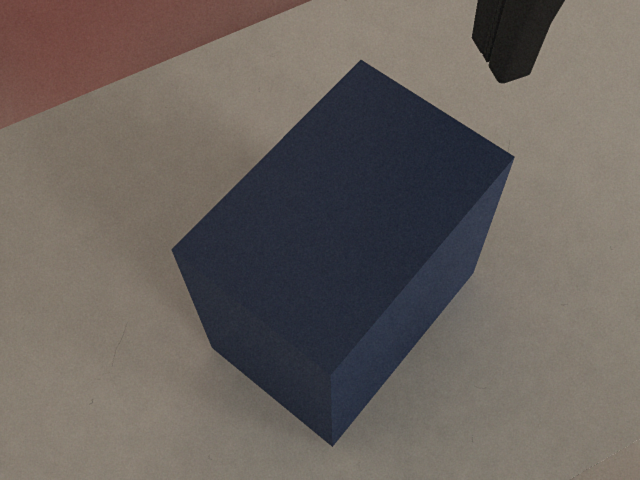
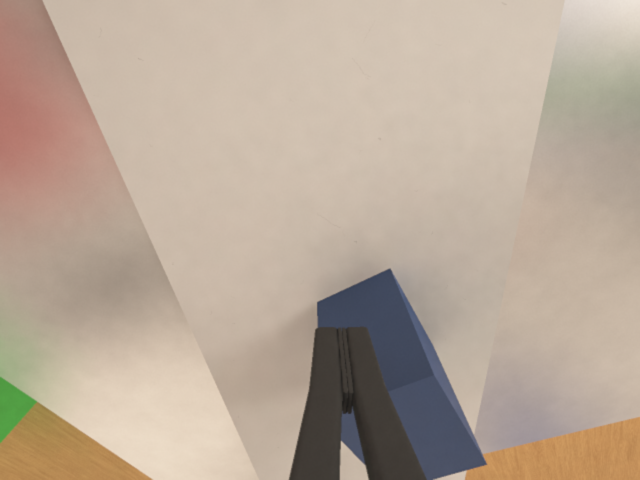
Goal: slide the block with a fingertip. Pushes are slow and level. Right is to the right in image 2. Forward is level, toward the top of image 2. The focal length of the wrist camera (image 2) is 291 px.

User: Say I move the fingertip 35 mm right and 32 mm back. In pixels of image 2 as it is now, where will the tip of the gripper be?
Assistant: (409, 384)

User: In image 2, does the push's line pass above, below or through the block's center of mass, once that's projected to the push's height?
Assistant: Above it

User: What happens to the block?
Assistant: It slides, and turns clockwise by about 15° (seen from above).

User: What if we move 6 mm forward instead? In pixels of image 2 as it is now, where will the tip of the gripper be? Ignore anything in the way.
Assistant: (341, 327)

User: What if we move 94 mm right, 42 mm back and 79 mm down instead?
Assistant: (456, 296)
